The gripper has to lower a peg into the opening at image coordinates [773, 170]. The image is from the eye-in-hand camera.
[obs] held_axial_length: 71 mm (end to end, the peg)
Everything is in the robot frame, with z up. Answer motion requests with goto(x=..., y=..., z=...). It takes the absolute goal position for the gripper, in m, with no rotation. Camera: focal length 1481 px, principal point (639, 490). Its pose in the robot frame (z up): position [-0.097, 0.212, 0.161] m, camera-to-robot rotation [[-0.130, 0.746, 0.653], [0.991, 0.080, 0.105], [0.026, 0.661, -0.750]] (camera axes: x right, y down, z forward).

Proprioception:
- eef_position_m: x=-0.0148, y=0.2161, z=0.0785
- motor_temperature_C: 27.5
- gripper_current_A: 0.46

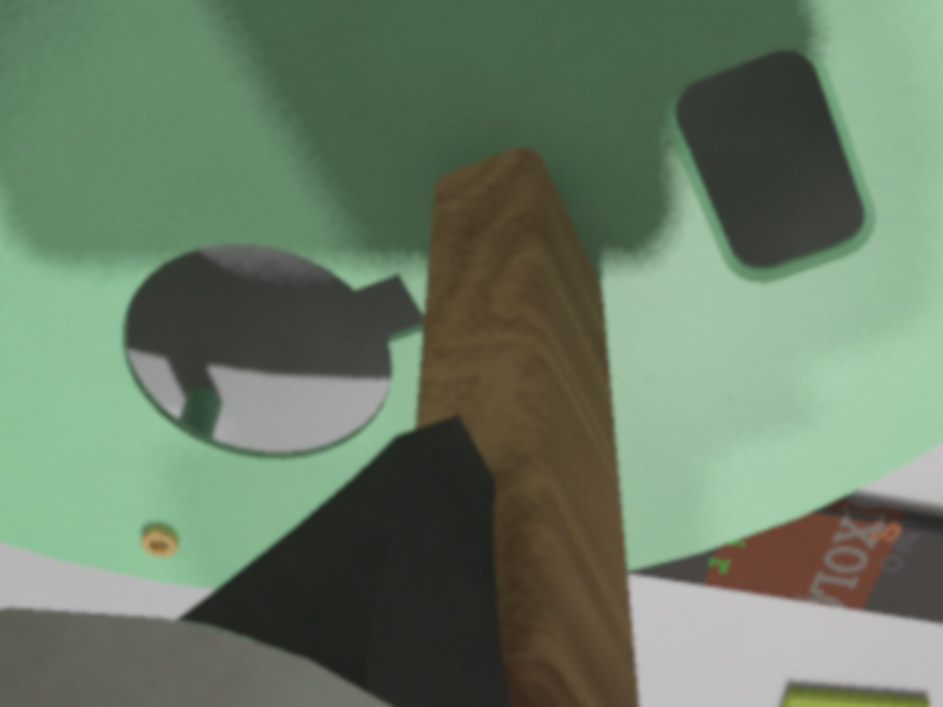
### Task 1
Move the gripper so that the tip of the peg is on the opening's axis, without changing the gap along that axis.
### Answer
goto(x=-0.0256, y=0.2408, z=0.0785)
